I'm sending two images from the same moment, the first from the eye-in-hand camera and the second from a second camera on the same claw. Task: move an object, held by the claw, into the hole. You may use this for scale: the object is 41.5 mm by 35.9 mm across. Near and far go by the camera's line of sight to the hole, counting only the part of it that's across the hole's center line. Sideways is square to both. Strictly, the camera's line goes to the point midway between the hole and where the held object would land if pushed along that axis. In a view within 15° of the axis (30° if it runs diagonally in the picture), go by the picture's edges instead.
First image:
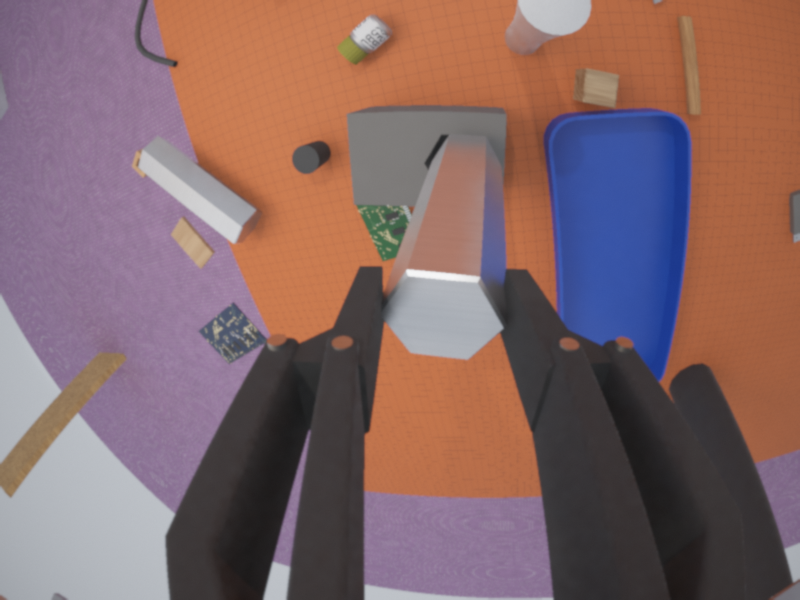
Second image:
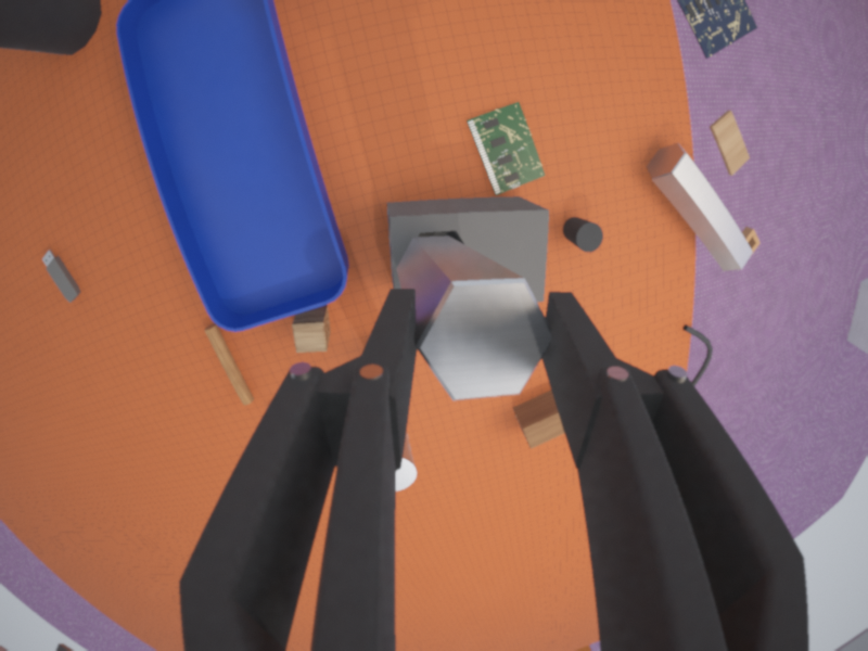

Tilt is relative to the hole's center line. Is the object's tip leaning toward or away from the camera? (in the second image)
It's leaning away from the camera.

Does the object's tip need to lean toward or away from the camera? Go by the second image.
It needs to lean toward the camera.

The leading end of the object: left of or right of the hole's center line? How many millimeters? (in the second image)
Left, 5 mm

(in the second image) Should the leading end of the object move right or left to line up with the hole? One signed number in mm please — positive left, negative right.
-5
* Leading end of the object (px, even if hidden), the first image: [466, 162]
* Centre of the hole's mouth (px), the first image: [458, 164]
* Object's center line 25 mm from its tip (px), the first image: [464, 179]
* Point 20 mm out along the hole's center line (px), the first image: [456, 172]
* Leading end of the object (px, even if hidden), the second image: [431, 266]
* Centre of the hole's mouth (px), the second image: [439, 261]
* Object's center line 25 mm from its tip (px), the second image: [437, 274]
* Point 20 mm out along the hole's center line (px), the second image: [444, 272]
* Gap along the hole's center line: 3 mm
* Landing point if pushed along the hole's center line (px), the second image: [430, 265]
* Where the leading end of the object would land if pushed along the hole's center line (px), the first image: [467, 161]

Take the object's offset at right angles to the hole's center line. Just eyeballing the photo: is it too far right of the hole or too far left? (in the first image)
It's too far right.
